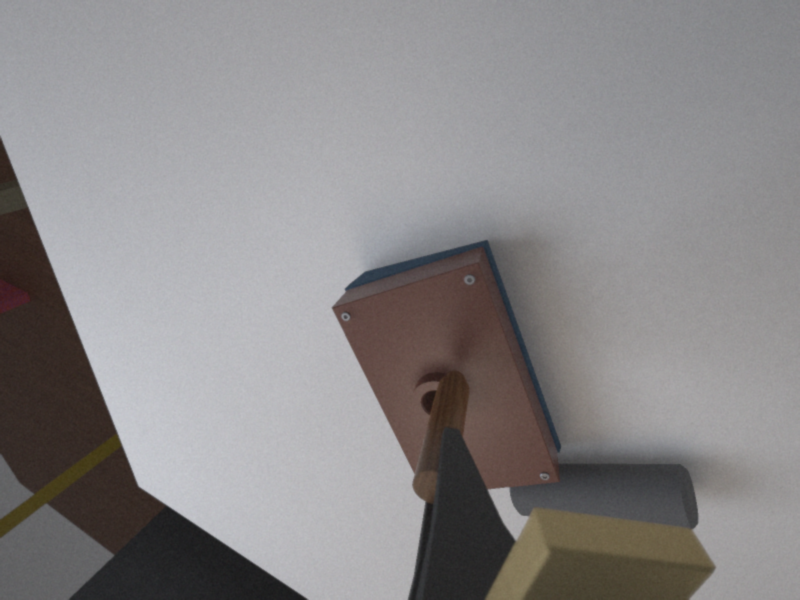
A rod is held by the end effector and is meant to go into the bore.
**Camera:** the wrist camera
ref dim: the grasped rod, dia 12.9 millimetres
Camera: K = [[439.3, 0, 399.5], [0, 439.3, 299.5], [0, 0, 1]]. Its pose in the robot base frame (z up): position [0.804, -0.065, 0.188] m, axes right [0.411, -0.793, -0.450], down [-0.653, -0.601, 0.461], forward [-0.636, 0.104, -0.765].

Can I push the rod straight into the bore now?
Not yet. Move the rod 5 mm to the left and 16 mm away from the viewer. Then guide it straight in.
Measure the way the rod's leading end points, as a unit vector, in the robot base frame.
[-0.22, 0.15, -0.96]
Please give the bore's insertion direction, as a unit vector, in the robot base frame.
[-0.19, 0.14, -0.97]
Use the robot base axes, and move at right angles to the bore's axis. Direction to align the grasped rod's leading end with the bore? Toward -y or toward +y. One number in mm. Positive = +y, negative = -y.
-1
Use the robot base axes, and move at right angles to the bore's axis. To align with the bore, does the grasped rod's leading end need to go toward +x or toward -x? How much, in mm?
-x, 16 mm
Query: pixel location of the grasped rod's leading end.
(455, 378)
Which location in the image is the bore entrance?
(437, 404)
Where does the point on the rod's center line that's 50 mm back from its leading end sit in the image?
(438, 464)
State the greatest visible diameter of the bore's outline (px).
32 px
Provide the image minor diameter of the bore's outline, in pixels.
25 px
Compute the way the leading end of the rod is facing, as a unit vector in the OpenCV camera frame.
[0.23, -0.39, 0.89]
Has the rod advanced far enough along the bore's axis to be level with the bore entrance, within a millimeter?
Yes
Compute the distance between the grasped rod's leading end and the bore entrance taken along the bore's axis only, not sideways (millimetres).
0 mm
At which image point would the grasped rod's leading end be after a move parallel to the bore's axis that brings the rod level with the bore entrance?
(455, 378)
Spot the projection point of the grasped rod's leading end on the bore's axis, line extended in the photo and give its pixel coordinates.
(437, 404)
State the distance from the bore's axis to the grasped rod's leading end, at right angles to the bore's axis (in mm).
17 mm
